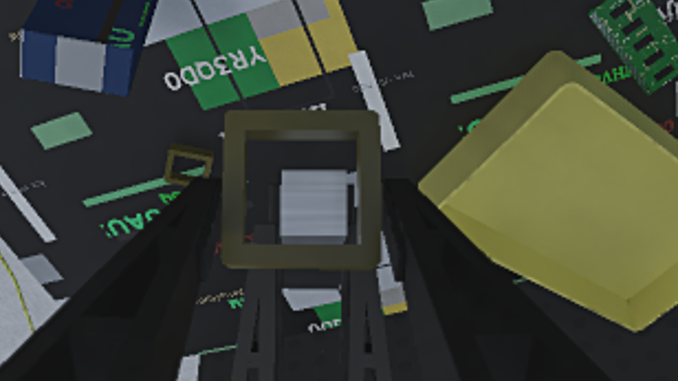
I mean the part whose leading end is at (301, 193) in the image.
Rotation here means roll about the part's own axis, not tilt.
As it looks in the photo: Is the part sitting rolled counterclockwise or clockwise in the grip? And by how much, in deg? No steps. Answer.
0°
